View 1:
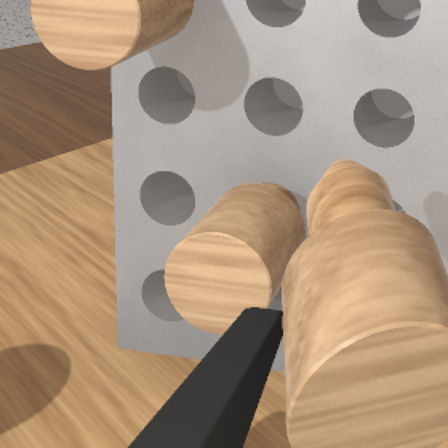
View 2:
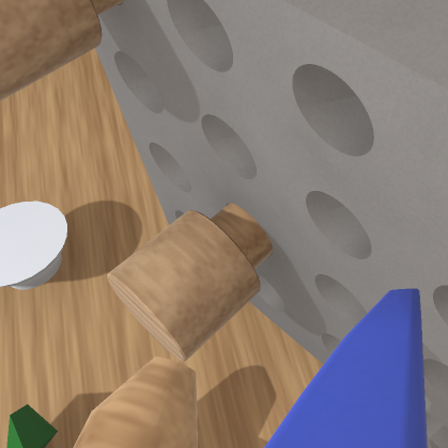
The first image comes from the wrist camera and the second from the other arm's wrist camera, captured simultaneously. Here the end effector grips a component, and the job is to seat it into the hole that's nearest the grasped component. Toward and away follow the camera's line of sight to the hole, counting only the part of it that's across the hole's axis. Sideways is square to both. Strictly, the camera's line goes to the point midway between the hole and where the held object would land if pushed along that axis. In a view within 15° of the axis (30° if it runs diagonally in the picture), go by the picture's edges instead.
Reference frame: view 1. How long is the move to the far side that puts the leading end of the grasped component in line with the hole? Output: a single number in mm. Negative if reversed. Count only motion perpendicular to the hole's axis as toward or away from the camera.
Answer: +4.0
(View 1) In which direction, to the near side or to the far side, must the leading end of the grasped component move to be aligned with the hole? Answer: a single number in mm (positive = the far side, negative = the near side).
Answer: +4.0
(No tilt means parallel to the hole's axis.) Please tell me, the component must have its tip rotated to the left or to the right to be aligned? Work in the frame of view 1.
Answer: To the right.
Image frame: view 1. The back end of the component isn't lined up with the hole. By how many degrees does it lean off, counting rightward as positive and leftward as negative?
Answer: +24°
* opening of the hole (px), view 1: [383, 118]
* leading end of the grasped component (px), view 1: [343, 173]
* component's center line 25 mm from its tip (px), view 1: [356, 243]
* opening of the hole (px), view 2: [337, 225]
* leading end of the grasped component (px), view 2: [175, 365]
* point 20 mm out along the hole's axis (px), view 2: [275, 285]
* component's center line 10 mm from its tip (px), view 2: [150, 420]
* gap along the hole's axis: 45.3 mm
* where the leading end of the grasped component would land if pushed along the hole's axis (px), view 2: [336, 213]
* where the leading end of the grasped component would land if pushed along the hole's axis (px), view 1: [384, 105]
